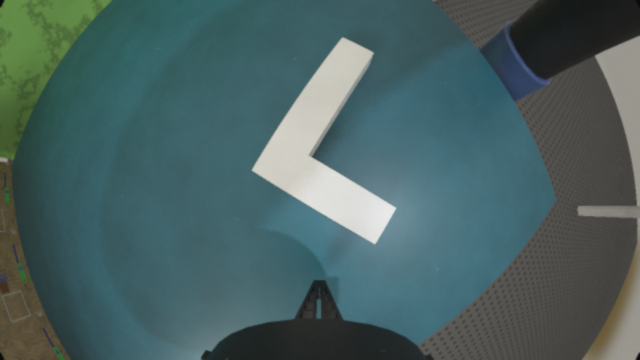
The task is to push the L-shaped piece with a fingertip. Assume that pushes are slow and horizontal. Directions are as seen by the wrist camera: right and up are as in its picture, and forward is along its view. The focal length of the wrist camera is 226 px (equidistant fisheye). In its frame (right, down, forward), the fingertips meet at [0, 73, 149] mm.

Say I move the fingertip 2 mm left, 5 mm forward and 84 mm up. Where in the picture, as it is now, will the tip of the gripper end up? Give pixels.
[316, 162]

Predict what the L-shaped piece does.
It slides along with almost no turn.

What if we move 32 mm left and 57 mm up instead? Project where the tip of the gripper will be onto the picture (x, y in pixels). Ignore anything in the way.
[271, 202]

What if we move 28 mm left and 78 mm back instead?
[251, 355]
